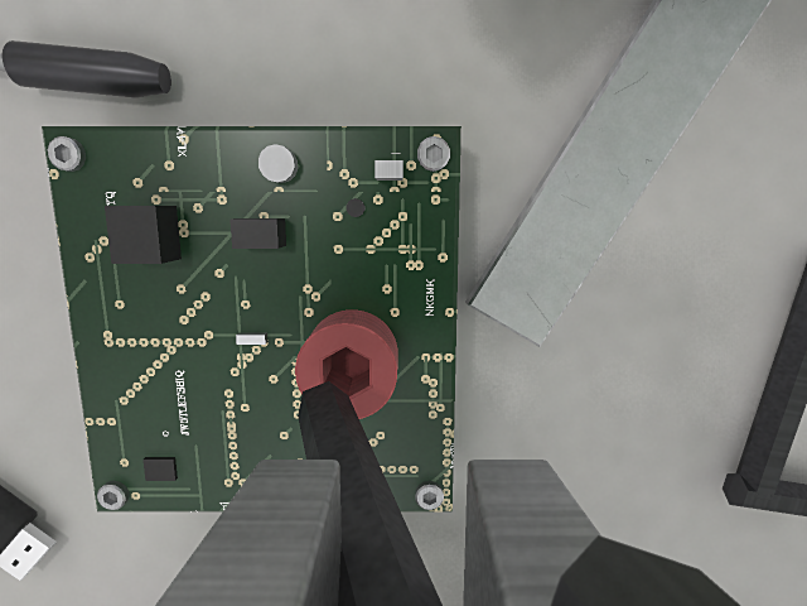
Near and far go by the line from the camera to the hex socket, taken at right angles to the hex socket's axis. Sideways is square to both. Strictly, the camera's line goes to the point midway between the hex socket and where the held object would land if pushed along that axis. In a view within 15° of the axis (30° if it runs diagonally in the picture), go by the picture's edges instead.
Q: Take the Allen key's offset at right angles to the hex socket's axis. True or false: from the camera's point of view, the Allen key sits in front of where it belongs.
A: False
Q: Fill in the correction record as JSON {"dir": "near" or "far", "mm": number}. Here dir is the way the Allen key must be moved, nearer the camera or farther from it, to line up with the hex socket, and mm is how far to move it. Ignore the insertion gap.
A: {"dir": "near", "mm": 4.4}
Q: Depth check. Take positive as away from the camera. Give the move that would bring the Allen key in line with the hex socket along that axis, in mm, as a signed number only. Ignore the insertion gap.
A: -4.4
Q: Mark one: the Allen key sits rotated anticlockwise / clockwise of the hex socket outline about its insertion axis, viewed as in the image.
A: clockwise
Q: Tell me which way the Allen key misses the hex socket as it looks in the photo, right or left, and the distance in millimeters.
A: Left, 2.0 millimeters
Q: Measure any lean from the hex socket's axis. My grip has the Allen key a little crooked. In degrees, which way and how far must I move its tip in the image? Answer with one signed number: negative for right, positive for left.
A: -17.8°
